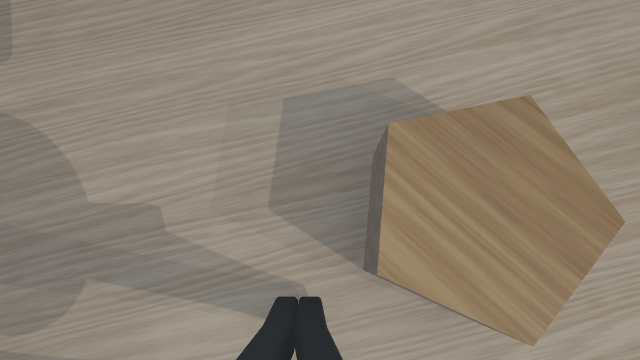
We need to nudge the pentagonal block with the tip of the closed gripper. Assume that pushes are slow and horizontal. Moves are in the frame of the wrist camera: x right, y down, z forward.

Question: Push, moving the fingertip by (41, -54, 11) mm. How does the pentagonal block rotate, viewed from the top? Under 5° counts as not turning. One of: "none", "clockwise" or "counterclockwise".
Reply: clockwise

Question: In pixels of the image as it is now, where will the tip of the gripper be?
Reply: (395, 176)
